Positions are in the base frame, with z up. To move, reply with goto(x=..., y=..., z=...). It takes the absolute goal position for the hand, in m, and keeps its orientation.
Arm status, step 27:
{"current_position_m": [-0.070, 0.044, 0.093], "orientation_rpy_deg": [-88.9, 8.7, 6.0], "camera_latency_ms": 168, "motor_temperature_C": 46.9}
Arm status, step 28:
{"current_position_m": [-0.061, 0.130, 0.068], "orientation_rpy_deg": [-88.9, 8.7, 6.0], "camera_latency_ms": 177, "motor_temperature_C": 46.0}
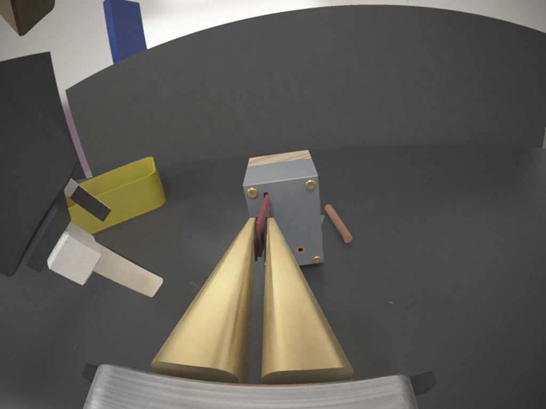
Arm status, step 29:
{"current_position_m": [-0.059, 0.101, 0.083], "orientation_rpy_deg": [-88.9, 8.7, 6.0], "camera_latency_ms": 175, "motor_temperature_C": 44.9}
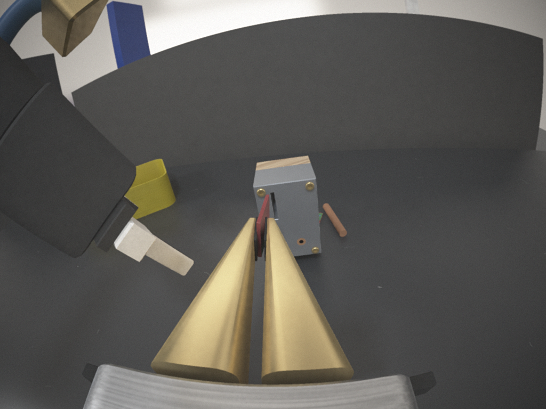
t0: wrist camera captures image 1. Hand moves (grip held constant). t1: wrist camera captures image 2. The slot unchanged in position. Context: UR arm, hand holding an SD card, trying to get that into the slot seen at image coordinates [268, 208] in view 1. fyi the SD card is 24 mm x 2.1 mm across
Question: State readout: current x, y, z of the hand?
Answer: [-0.059, 0.101, 0.083]
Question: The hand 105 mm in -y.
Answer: goto(x=-0.059, y=-0.004, z=0.083)
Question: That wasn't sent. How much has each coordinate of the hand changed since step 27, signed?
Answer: [0.011, 0.057, -0.010]
